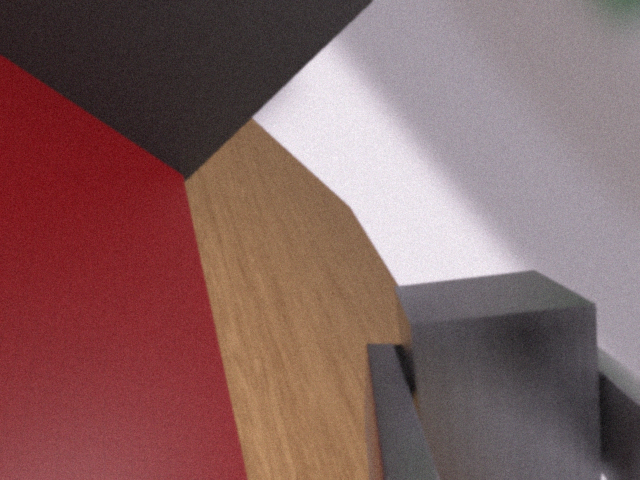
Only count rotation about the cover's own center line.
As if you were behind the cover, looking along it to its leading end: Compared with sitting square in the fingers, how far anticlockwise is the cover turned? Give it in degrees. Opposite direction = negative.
8
